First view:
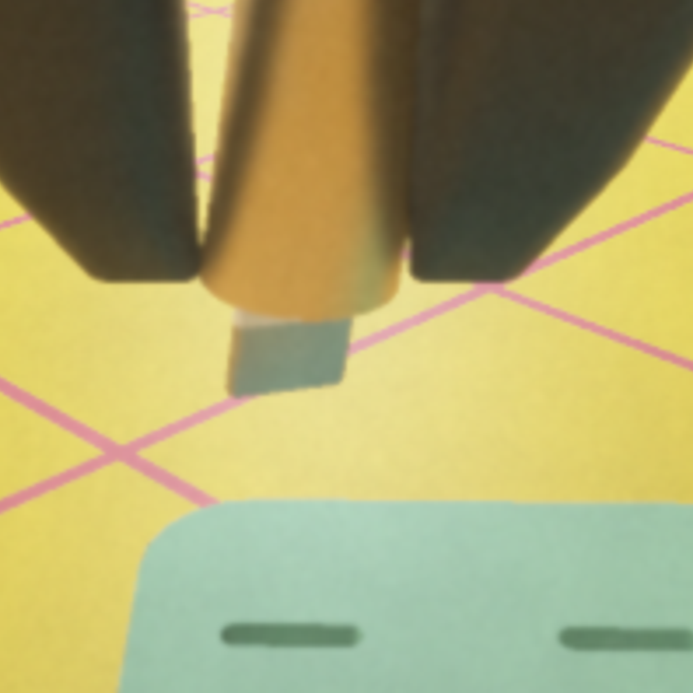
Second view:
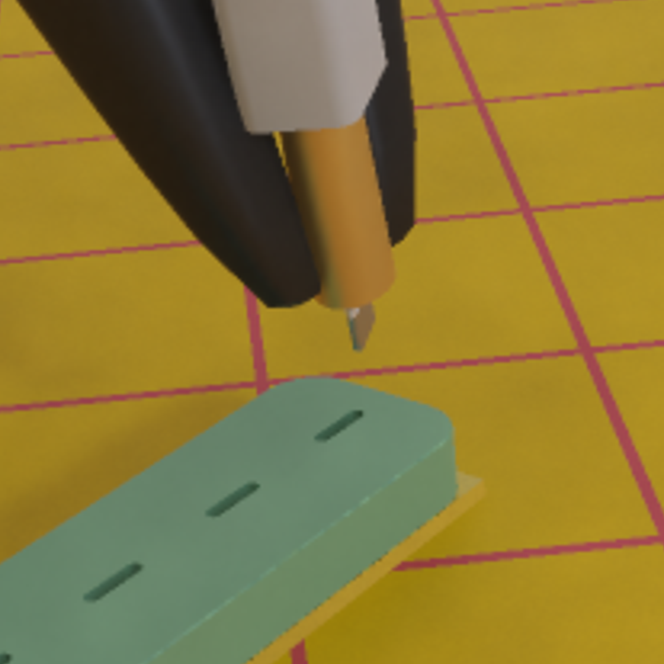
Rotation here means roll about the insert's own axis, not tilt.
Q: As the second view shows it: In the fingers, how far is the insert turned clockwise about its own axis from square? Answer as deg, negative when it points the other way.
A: -24
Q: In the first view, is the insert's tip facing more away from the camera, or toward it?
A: away
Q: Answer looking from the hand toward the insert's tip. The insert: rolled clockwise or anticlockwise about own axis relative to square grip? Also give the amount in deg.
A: 24 degrees anticlockwise
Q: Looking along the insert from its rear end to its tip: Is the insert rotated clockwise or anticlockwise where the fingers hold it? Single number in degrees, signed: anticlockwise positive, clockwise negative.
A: 24
